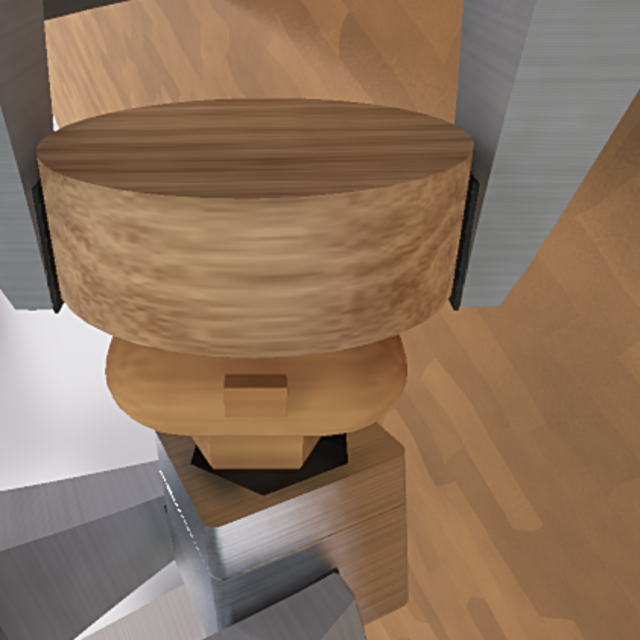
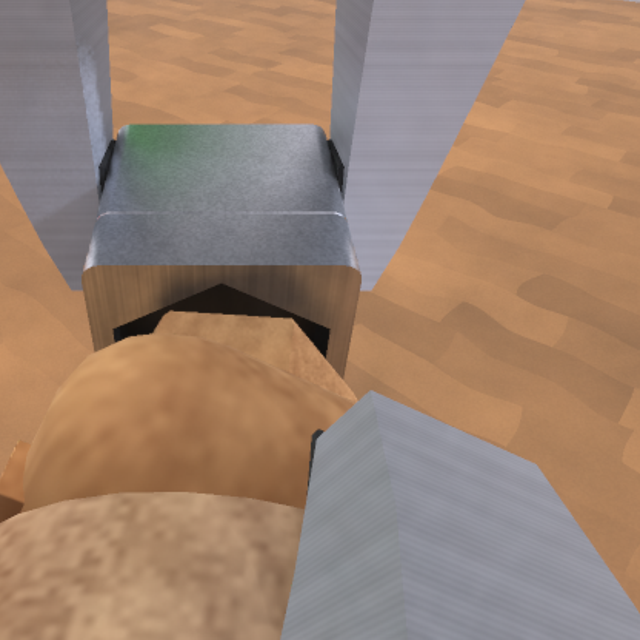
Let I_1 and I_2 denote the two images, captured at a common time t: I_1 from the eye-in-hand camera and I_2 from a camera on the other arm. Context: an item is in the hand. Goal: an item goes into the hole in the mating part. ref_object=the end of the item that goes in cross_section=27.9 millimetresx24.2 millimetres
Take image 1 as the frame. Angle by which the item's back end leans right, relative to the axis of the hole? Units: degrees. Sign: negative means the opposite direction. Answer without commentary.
4
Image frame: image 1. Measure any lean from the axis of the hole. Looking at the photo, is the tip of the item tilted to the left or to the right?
To the left.
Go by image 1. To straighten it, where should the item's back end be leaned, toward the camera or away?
It should be leaned away from the camera.
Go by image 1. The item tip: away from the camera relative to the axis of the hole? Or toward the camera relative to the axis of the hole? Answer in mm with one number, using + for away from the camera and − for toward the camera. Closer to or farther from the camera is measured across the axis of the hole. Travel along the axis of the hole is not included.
1
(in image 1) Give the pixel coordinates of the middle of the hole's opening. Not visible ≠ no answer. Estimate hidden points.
(271, 435)
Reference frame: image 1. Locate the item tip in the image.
(255, 416)
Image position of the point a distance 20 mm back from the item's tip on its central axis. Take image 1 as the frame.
(254, 318)
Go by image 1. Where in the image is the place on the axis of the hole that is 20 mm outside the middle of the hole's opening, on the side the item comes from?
(260, 329)
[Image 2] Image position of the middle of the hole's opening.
(221, 369)
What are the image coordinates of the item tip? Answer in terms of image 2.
(238, 383)
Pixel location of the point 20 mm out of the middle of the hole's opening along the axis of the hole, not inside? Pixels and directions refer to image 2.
(221, 531)
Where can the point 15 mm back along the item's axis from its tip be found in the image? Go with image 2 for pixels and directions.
(215, 504)
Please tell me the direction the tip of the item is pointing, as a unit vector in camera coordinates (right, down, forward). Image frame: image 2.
[0.18, -0.62, 0.77]
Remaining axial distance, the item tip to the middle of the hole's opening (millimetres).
3 mm
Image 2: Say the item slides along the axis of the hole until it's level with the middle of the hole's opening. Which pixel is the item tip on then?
(238, 361)
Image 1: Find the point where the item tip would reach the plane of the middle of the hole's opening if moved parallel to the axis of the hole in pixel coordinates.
(257, 432)
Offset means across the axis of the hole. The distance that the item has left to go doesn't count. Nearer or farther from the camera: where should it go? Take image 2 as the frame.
farther
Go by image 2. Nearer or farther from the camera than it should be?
nearer
